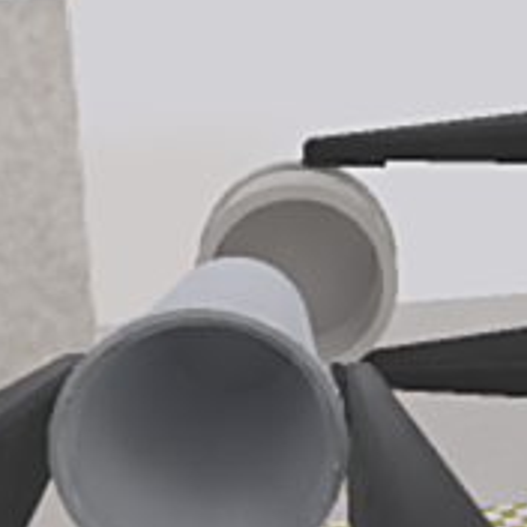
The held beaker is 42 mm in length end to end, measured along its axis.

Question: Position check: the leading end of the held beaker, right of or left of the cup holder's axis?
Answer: Left
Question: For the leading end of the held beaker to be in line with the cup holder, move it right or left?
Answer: Right
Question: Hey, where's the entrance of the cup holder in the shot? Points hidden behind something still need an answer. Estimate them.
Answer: (296, 284)
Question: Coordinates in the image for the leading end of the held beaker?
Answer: (235, 327)
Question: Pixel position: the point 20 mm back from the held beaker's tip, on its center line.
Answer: (222, 374)
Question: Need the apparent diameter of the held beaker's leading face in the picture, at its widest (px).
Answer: 146
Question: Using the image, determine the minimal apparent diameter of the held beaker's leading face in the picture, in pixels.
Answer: 137
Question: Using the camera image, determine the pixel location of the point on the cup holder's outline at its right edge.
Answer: (381, 298)
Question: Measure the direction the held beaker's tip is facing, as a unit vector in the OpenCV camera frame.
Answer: [-0.06, -0.18, 0.98]
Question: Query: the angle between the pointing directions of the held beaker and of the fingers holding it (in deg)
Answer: 0
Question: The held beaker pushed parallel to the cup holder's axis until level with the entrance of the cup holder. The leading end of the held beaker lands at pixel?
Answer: (248, 282)
